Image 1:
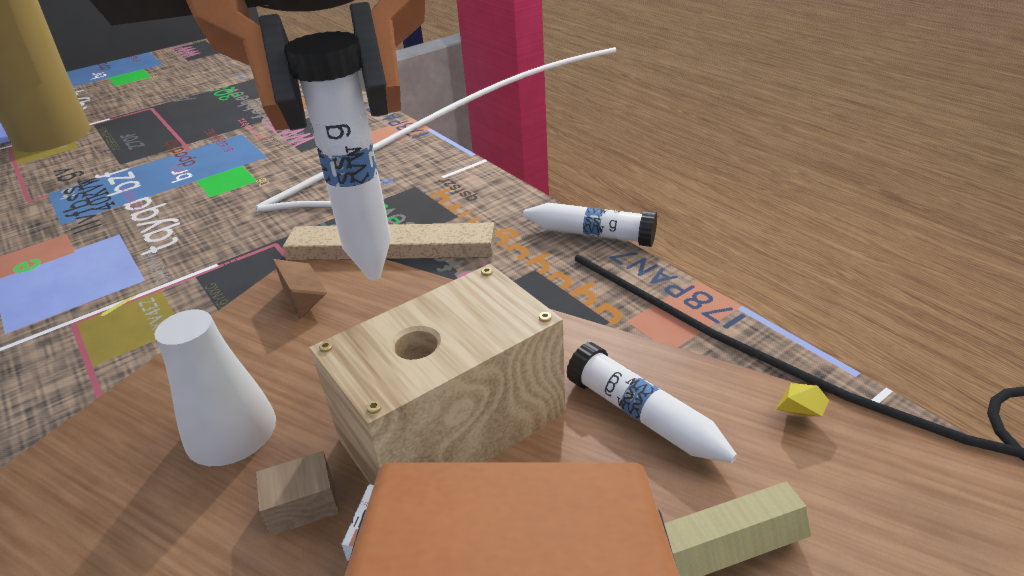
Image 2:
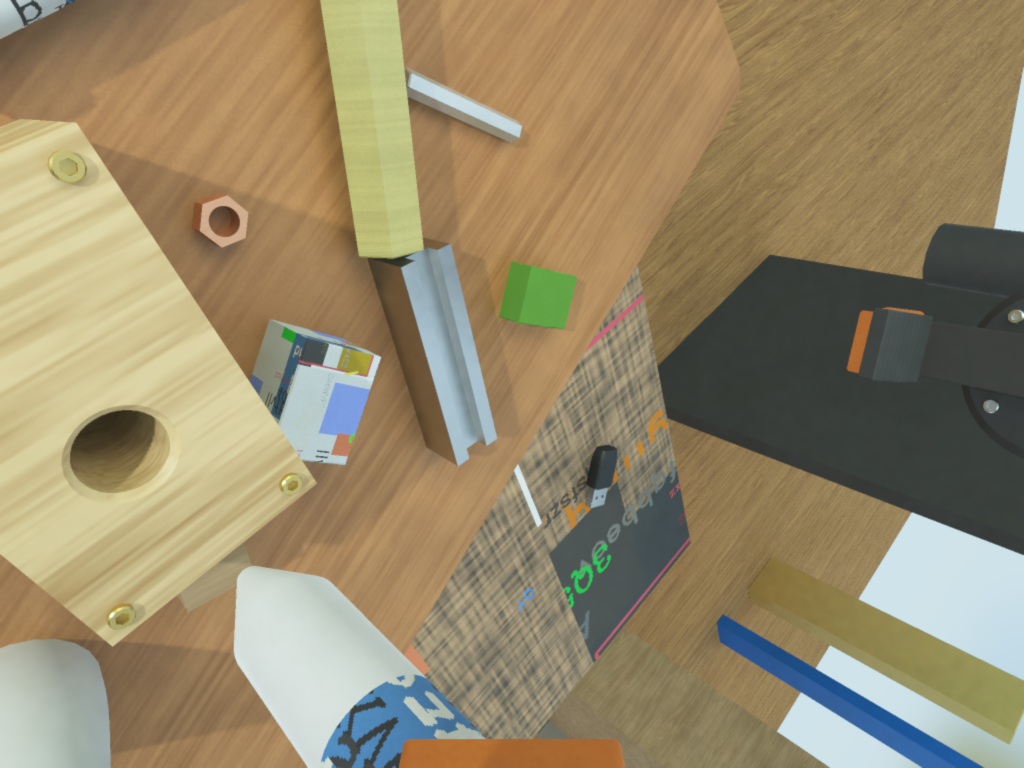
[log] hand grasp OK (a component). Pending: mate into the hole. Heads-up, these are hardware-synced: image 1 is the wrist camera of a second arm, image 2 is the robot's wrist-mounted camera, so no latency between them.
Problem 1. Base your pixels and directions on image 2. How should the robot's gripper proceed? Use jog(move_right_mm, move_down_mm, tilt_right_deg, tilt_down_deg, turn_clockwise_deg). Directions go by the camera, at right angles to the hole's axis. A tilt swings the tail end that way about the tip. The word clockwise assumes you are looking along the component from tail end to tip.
jog(-7.6, -10.5, 0, 0, 0)
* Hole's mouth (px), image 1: [415, 342]
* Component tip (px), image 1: [374, 277]
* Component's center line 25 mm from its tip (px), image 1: [361, 220]
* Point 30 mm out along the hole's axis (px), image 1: [404, 286]
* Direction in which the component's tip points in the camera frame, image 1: [0.06, 0.80, 0.60]
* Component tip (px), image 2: [249, 577]
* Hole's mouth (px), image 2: [124, 454]
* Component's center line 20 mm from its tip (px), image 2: [301, 639]
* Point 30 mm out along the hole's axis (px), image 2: [170, 515]
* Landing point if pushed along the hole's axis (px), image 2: [172, 484]
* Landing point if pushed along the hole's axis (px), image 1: [393, 359]
